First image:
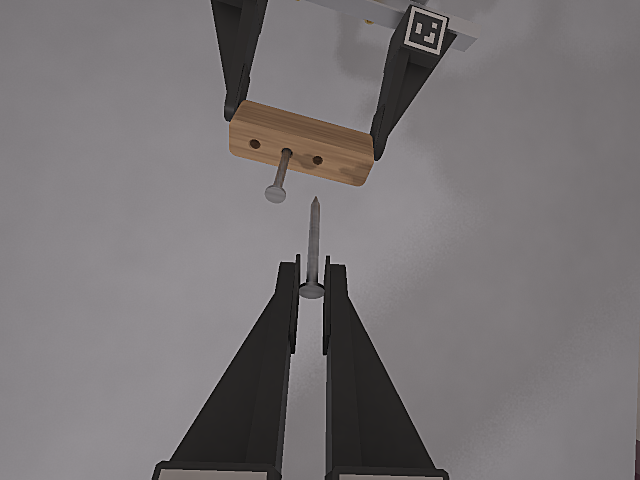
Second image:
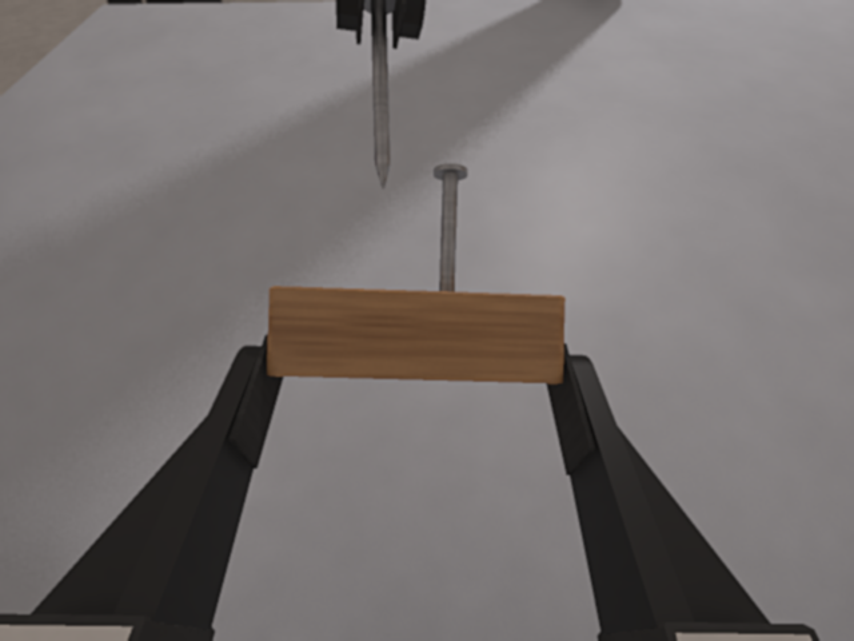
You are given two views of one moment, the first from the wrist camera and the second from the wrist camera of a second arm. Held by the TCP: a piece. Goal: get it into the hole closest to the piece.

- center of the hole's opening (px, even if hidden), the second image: (385, 292)
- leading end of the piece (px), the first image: (315, 196)
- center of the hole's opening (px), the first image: (317, 161)
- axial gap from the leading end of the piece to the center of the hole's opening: 20 mm
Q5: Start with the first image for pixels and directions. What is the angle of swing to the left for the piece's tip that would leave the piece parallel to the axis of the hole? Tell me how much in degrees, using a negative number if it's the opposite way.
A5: -3.2
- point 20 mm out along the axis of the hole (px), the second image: (388, 190)
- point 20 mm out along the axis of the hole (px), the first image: (312, 195)
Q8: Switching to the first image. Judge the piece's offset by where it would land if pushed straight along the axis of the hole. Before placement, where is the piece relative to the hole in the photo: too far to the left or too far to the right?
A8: It's too far to the right.
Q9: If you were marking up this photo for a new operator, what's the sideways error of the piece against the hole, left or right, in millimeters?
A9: Right, 1 mm
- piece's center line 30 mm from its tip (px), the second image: (379, 34)
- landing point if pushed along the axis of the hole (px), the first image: (320, 161)
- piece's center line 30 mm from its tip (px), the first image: (312, 269)
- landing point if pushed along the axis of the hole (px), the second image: (380, 291)
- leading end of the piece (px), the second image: (383, 188)
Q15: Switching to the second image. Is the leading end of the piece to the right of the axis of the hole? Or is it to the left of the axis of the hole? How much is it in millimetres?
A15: left, 1 mm
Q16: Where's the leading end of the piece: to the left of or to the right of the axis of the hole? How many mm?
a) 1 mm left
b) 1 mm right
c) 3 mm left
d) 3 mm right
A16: a
